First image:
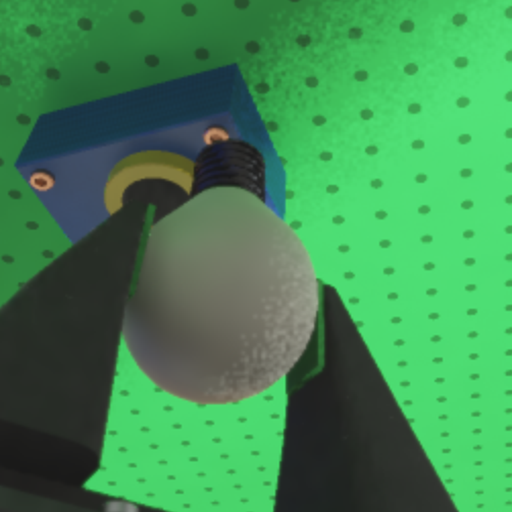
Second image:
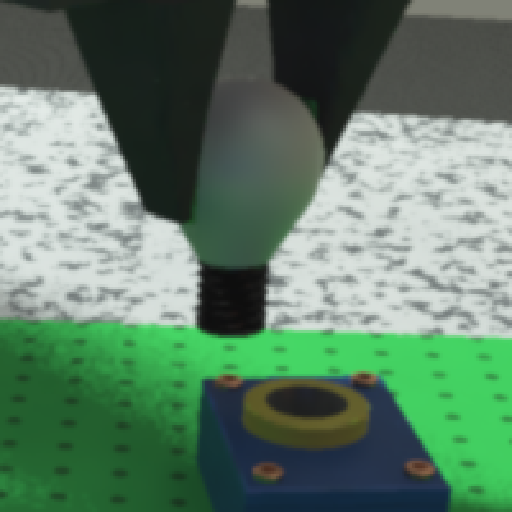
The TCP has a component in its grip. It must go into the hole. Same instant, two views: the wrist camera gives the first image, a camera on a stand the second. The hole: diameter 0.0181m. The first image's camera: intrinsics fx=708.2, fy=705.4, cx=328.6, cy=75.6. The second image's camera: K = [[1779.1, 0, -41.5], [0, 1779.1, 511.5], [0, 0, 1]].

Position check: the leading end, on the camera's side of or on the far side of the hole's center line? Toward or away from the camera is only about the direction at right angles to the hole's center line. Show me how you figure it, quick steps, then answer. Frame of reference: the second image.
The second image: leading end at x=230, y=327, hole at x=306, y=401
The first image: leading end at x=230, y=164, hole at x=157, y=203
Let g be the gap along the axis, d the offset away from the second image's camera, and s the offset to the right in the second image
s ≈ -18.3 mm
In the second image it looks 15.7 mm out along the axis: 0.92 g + 0.4 d + 0.01 s = 15.7
In the first image it looks 14.4 mm across the axis (right is positive): 0.93 d + 0.36 s = 14.4
Solving: g = 7.5 mm, d = 22.6 mm
So: far side

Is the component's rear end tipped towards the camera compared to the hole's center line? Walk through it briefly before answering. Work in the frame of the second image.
If it were straight, the component would be seen about 69° from end-on
It's seen about 71° from end-on
Its rear end leans 71 - 69 = 2° away from the camera, so its leading end points towards the camera
So: no

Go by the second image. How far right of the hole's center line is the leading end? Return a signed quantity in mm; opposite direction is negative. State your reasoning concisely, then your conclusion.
Leading end at x=230, y=327, hole at x=306, y=401
Gap along the axis ≈ 7.6 mm
Pushed straight in, it lands at x=228, y=357
Its miss has a component of 81.5 px left
Scale that way ≈ 4.46 px/mm
Offset = 81.5 / 4.46 = 18.3 mm
So: -18.3
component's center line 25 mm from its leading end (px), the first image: x=224, y=243
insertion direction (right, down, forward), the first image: [-0.02, -0.57, 0.82]
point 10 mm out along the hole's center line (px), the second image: x=310, y=359
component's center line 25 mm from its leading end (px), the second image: x=235, y=222
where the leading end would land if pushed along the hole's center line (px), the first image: x=233, y=143

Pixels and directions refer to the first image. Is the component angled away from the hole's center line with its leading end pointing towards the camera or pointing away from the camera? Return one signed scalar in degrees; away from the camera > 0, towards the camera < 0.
+2

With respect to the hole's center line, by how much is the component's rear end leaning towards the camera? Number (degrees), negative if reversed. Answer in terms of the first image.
+2

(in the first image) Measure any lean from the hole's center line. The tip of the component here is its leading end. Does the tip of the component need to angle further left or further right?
Further right

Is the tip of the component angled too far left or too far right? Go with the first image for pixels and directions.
Too far left
